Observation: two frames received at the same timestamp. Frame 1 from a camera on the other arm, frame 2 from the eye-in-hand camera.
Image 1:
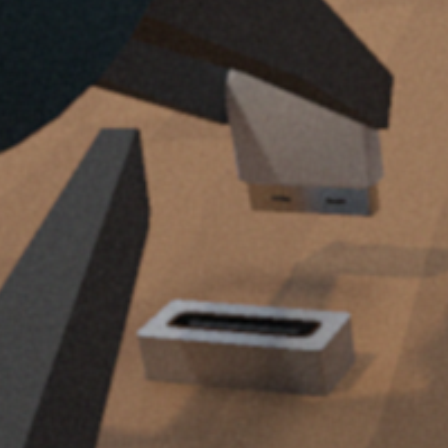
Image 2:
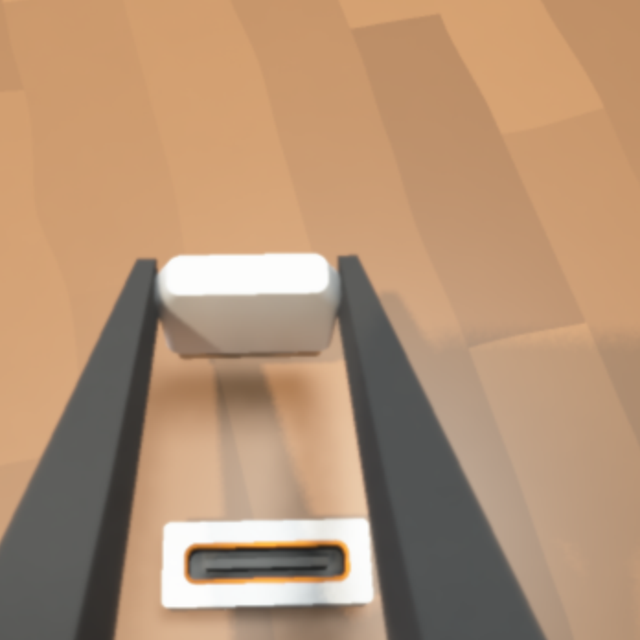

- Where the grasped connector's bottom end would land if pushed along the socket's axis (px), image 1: [318, 235]
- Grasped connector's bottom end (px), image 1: [314, 209]
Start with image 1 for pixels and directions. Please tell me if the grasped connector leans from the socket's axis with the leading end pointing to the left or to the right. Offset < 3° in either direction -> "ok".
ok
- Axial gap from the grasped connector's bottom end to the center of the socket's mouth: 6 mm
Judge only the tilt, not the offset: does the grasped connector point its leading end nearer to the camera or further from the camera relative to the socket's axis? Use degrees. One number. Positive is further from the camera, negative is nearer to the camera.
0
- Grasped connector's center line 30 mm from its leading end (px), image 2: [247, 286]
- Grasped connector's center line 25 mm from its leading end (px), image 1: [300, 104]
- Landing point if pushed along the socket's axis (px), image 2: [250, 356]
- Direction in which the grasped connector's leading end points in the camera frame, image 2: [-0.01, 0.44, 0.90]
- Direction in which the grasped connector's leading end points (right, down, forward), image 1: [0.09, 0.93, 0.35]
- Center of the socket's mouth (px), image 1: [243, 324]
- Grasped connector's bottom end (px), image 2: [249, 346]
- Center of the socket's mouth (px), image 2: [266, 562]
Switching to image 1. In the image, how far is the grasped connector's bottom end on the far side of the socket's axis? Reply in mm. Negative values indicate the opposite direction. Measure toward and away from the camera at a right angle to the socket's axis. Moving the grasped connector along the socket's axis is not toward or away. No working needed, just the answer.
39
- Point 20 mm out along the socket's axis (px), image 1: [229, 233]
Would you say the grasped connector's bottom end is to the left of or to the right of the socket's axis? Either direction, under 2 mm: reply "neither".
Right
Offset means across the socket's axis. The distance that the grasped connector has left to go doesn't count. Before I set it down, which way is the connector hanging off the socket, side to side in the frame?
Right
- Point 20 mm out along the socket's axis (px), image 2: [267, 547]
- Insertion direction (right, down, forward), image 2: [-0.01, 0.44, 0.90]
